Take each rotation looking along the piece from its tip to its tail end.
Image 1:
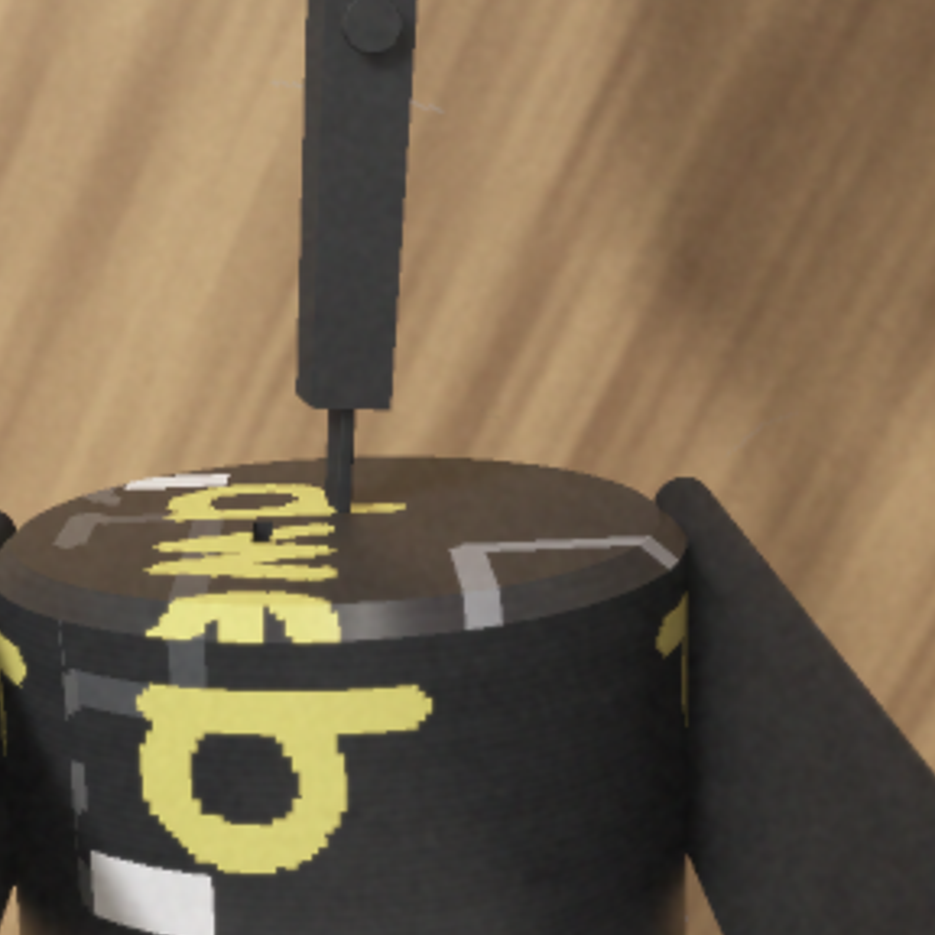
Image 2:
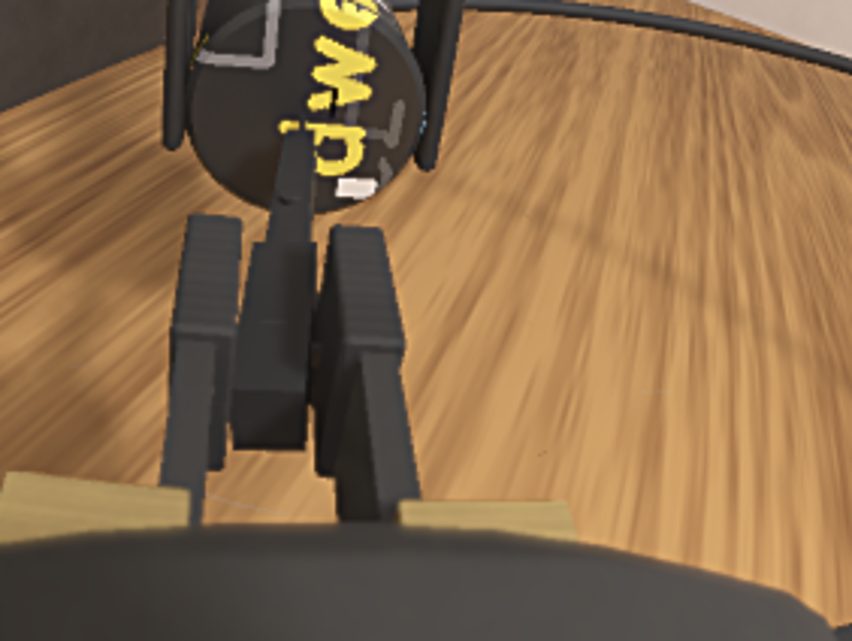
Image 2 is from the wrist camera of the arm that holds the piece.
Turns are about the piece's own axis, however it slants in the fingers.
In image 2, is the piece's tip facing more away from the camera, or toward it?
away

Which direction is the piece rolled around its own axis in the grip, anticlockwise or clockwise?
clockwise
